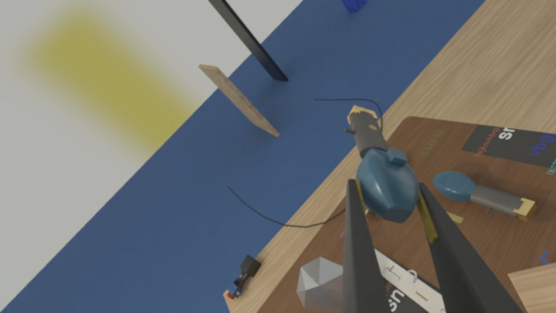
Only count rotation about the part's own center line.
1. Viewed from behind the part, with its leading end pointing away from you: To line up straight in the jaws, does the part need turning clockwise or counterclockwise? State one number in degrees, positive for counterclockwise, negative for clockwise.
16.4
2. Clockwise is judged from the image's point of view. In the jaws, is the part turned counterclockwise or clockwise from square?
Clockwise
